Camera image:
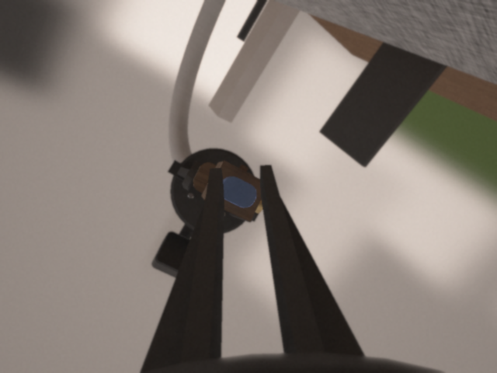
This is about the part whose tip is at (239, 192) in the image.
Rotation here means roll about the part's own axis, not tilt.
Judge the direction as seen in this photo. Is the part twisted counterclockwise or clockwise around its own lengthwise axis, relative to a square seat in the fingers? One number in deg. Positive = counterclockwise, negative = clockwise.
4
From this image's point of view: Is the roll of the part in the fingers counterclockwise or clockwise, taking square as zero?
counterclockwise
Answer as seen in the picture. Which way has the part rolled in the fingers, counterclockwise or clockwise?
counterclockwise
